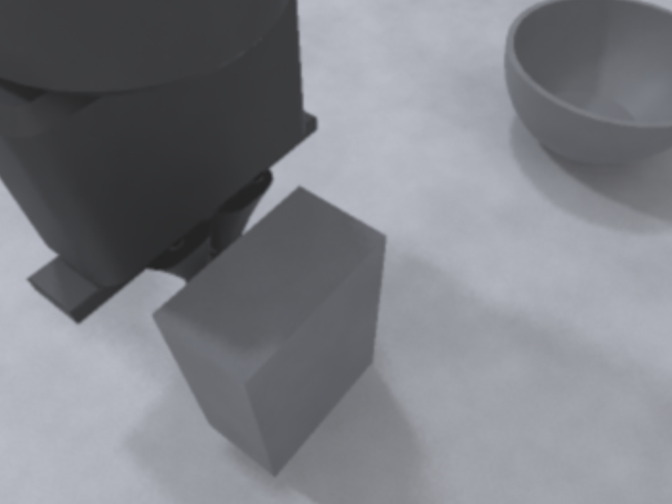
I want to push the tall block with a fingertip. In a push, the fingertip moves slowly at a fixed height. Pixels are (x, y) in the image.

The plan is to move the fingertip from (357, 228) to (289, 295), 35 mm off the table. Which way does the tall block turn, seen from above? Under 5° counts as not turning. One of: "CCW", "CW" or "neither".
CCW
